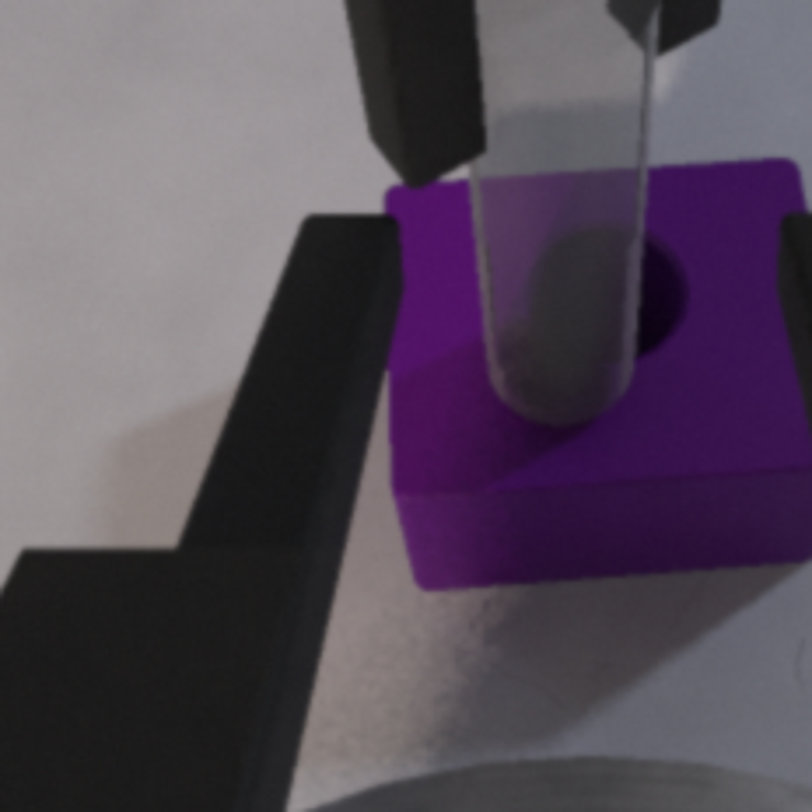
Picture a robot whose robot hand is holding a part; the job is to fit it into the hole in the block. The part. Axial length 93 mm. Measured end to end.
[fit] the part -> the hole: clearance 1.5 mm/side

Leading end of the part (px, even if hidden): (560, 361)
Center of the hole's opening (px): (603, 291)
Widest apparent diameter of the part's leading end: 131 px
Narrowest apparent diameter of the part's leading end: 115 px
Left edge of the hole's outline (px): (525, 290)
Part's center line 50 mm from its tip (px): (558, 192)
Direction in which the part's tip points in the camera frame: [0.00, 0.52, 0.85]
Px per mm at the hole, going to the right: 5.8
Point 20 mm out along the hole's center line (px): (605, 228)
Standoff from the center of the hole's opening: 0.20 cm
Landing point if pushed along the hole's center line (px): (560, 367)
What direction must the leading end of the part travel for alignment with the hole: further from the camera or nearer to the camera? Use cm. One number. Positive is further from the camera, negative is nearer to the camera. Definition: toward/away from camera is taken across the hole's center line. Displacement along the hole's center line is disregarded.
1.49
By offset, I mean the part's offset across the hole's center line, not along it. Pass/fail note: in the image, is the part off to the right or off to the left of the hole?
Off to the left
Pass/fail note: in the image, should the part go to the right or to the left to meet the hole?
To the right
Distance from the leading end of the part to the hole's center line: 1.65 cm
